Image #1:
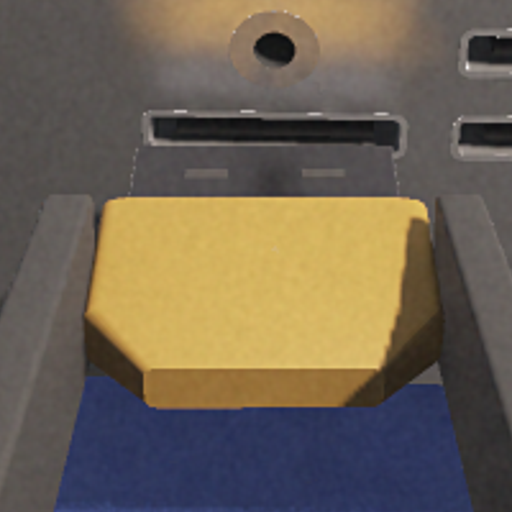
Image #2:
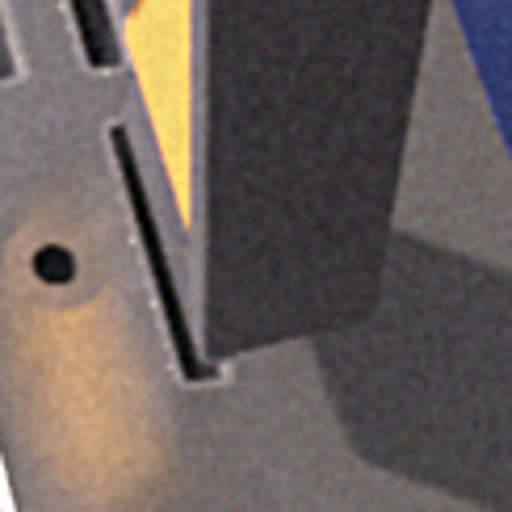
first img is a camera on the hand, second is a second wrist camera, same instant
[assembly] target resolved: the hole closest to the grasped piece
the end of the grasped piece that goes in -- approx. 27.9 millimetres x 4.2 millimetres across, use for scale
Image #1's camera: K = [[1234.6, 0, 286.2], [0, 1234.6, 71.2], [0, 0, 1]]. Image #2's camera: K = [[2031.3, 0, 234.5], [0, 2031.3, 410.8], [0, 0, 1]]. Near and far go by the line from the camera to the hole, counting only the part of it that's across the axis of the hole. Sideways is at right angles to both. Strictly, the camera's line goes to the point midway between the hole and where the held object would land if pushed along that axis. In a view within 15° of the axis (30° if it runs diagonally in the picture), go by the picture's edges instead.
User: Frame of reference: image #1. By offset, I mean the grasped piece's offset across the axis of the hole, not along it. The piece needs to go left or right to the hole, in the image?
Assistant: Right

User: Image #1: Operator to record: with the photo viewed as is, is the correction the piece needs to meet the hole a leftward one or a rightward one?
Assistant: Rightward

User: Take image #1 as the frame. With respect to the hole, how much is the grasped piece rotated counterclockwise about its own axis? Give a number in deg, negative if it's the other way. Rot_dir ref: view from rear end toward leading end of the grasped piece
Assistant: 0

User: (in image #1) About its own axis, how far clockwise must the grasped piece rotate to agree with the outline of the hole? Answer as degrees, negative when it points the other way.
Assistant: 0

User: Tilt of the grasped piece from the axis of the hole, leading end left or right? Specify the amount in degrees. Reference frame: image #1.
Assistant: Left, 2°

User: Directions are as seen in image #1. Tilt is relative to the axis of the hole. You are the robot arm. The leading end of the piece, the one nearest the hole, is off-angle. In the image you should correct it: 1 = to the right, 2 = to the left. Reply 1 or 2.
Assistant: 1
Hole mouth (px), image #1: (274, 134)
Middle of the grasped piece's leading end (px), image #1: (264, 159)
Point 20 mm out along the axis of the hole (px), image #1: (267, 251)
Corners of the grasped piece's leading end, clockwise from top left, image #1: (136, 143), (393, 144), (390, 174), (138, 174)
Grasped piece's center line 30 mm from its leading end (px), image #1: (264, 365)
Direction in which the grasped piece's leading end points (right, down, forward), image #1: [-0.01, -0.55, 0.83]
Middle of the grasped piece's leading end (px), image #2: (180, 233)
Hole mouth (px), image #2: (166, 248)
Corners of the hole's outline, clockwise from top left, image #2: (106, 126), (149, 121), (229, 376), (184, 384)
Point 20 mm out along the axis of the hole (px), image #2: (215, 139)
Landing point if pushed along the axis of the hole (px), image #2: (169, 257)
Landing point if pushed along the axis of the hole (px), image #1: (266, 134)
